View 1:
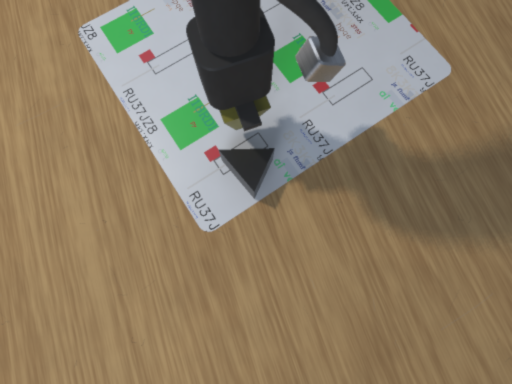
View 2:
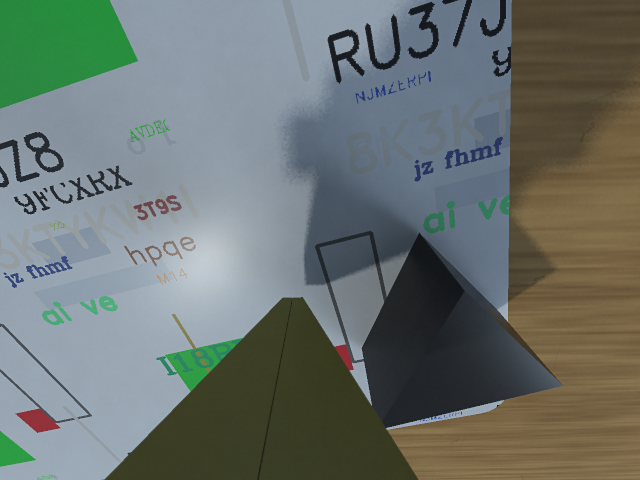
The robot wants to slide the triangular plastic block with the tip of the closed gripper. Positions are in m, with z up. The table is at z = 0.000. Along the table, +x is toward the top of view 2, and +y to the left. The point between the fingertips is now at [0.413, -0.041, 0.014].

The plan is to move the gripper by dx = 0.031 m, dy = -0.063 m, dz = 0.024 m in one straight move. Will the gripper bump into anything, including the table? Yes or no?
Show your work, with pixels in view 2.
Path of the gripper's tip: [294, 310] to [555, 271]
Height above the table: 0.014 m to 0.038 m
After 0.040 m, a finger hits the triangular plastic block at [436, 336].
Answer: Yes
